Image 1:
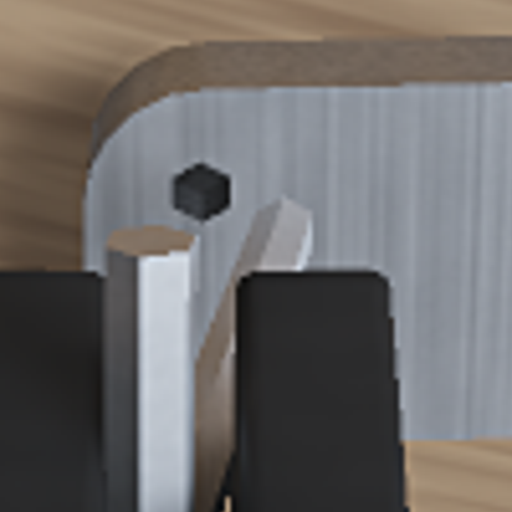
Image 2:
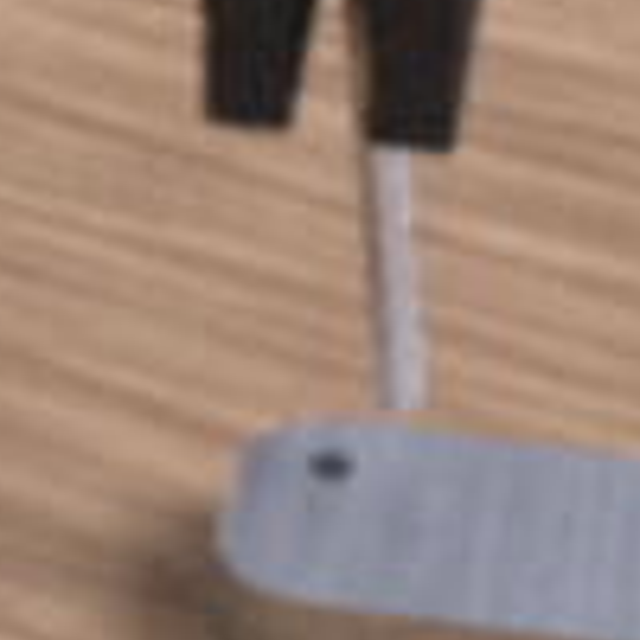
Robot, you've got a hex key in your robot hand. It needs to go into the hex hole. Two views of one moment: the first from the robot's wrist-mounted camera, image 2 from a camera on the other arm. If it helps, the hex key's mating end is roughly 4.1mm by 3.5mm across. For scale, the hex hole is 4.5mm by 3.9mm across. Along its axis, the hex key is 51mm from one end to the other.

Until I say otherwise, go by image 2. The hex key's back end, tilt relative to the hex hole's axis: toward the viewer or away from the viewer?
Away
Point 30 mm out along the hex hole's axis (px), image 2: (358, 153)
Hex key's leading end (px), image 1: (284, 225)
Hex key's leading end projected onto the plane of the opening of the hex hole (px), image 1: (280, 183)
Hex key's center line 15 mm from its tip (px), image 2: (386, 239)
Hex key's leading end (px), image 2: (400, 404)
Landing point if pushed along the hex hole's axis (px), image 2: (393, 470)
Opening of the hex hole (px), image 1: (201, 192)
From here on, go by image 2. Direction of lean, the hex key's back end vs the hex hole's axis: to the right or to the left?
Left
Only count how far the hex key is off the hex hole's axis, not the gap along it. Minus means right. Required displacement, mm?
5.2 mm
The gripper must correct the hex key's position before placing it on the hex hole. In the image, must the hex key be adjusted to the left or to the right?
To the left
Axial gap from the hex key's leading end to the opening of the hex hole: 6.6 mm
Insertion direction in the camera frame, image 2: [-0.09, 0.87, 0.48]
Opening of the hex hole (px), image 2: (331, 466)
